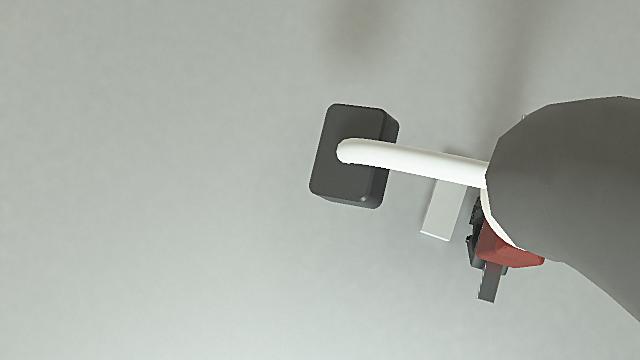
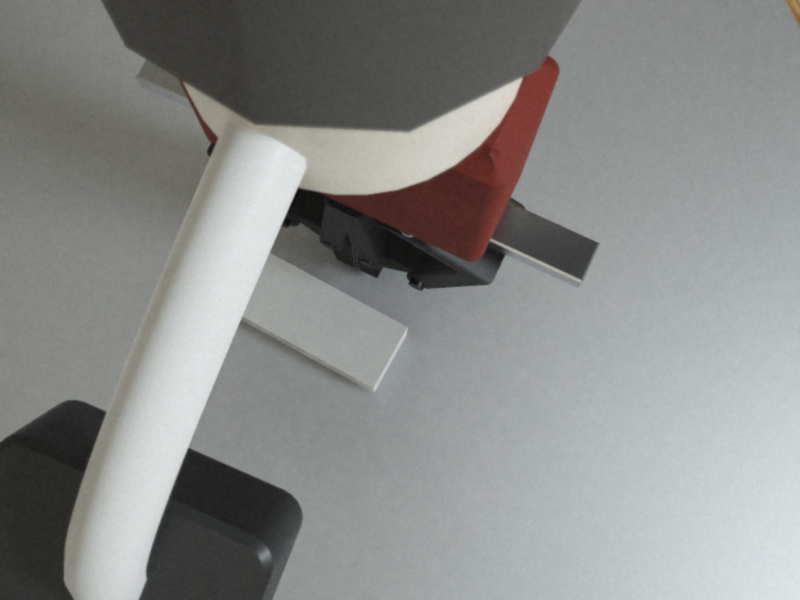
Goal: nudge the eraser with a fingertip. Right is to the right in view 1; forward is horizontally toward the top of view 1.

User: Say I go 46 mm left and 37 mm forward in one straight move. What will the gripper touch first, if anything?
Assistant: The eraser
